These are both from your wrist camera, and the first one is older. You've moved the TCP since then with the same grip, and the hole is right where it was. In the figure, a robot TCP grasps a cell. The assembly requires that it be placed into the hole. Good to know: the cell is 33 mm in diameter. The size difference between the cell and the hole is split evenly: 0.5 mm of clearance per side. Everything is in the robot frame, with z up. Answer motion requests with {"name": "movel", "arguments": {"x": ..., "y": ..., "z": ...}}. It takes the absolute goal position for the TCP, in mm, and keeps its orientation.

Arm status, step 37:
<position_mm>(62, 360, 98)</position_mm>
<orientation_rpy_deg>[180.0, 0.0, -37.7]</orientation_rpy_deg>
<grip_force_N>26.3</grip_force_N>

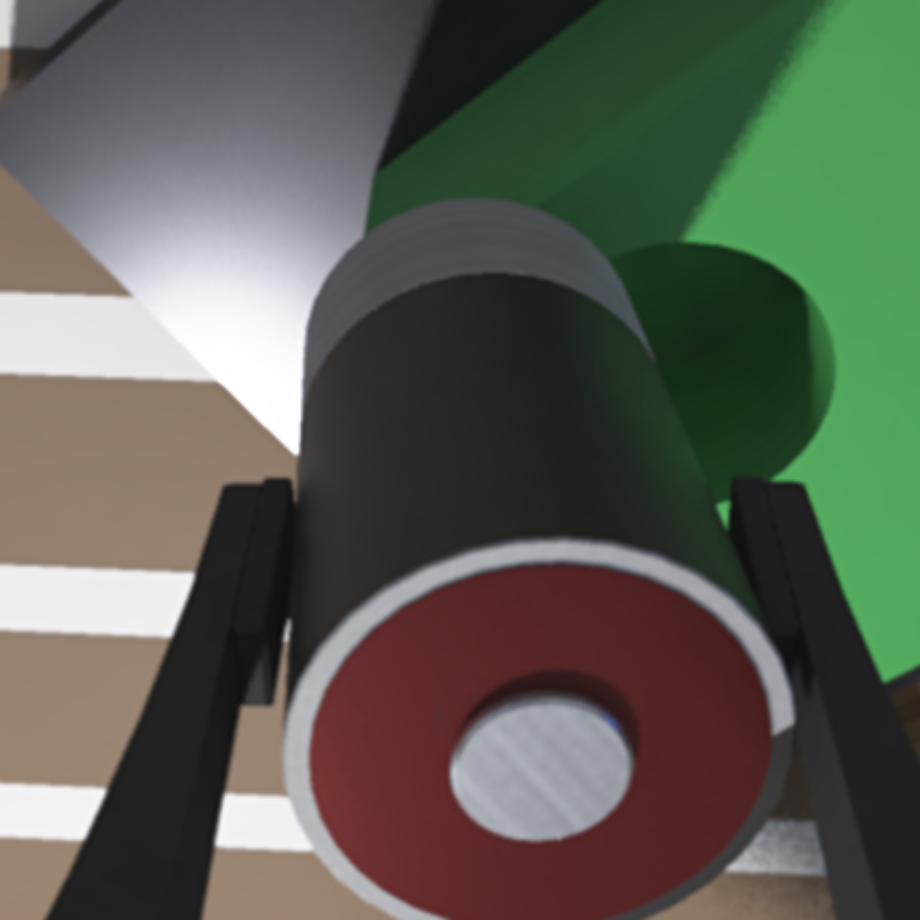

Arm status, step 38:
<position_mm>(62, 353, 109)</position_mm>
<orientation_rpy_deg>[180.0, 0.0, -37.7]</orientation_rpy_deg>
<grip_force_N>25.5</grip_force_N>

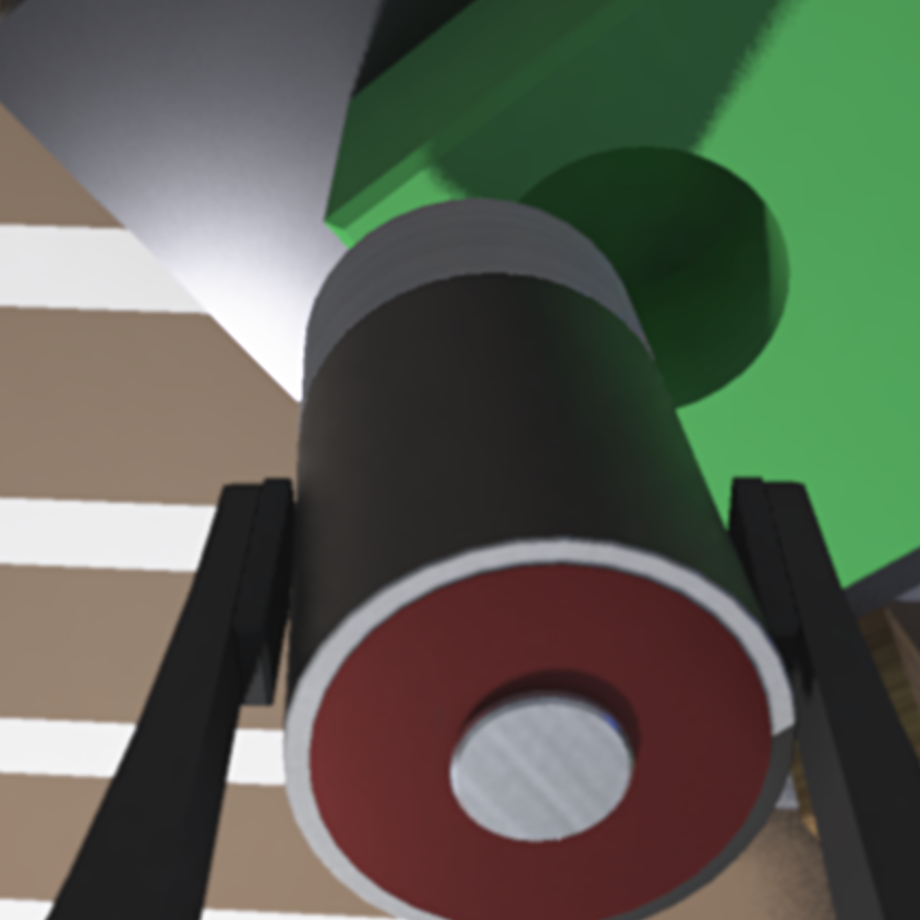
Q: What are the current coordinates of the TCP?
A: (62, 353, 109)
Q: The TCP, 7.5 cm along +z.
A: {"name": "movel", "arguments": {"x": 62, "y": 353, "z": 184}}
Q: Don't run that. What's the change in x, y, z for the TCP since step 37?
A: (0, -7, 11)
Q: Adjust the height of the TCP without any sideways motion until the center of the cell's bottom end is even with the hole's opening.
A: {"name": "movel", "arguments": {"x": 62, "y": 353, "z": 88}}
